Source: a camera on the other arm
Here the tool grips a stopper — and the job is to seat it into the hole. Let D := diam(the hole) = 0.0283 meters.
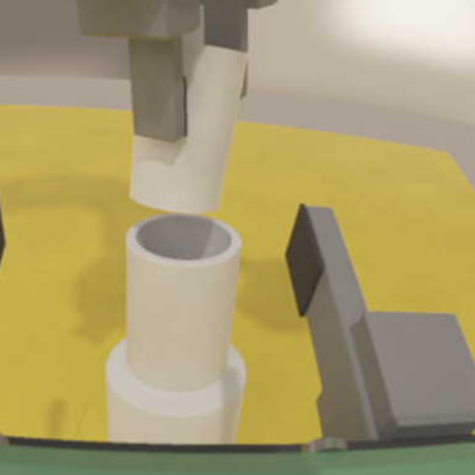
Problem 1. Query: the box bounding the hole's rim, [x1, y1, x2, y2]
[135, 216, 231, 260]
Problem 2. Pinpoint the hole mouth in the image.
(183, 236)
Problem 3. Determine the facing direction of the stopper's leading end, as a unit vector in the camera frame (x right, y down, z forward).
[-0.11, 0.92, 0.38]
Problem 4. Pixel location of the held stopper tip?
(174, 200)
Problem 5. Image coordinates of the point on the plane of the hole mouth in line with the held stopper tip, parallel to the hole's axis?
(173, 230)
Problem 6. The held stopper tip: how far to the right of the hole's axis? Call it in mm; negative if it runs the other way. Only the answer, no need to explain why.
-3
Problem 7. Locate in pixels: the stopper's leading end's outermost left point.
(130, 194)
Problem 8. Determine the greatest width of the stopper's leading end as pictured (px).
89
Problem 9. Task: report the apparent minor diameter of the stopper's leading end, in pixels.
21
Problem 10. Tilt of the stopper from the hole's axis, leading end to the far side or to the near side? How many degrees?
10 deg to the near side
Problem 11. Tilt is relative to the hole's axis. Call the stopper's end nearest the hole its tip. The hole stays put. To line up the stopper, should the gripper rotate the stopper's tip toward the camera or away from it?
Rotate the tip 10° away from the camera.
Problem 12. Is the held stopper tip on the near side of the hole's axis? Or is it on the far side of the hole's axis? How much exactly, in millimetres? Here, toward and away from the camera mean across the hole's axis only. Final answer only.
4 mm to the far side
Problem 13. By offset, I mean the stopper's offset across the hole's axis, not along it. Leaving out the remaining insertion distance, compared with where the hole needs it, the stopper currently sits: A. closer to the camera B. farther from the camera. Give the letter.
B
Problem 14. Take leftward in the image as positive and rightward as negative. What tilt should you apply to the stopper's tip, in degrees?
-5°
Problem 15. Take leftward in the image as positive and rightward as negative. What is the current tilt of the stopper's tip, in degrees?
5°
